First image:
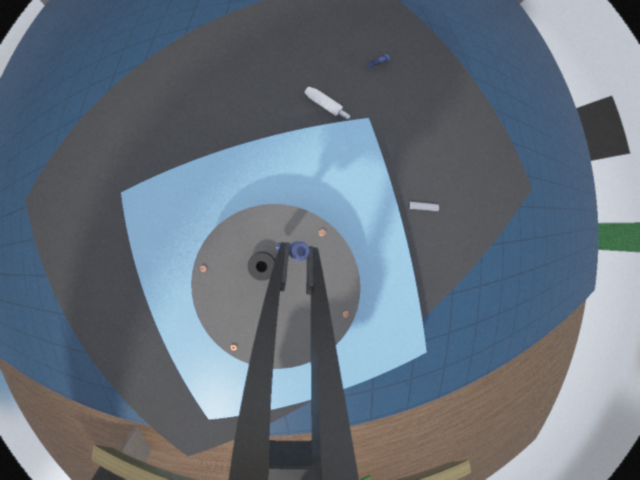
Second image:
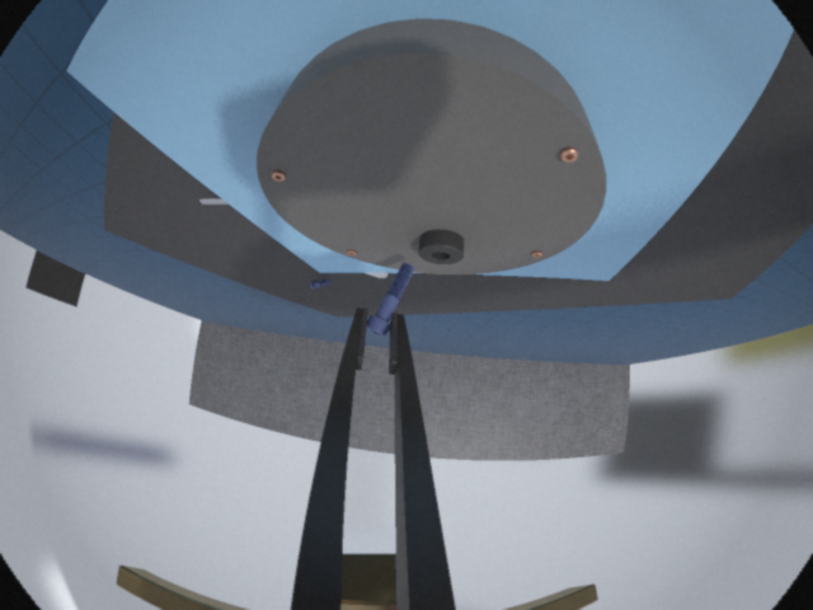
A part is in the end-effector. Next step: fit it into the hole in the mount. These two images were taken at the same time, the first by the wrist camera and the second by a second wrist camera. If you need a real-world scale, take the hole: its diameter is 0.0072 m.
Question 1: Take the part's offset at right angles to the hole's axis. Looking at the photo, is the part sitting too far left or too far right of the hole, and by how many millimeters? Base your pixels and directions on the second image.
Too far left, 12.3 mm
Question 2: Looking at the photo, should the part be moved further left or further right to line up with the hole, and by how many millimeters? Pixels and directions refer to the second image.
Further right, 12.3 mm
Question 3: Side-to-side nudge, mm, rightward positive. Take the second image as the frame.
12.3 mm
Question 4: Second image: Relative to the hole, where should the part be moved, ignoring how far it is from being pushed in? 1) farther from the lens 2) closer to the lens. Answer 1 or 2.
2
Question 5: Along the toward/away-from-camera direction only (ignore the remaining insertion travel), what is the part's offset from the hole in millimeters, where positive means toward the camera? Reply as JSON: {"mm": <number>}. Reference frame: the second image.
{"mm": -11.1}
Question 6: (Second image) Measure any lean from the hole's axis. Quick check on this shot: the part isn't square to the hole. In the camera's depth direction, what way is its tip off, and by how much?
Away from the camera, 2°
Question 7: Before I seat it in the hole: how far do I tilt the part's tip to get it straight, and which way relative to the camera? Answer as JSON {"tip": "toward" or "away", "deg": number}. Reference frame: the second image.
{"tip": "toward", "deg": 2}
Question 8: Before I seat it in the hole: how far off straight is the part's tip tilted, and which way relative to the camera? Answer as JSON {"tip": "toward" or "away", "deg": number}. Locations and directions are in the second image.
{"tip": "away", "deg": 2}
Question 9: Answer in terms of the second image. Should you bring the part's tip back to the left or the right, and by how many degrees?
The left, 19°
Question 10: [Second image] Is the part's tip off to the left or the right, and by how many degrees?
The right, 19°
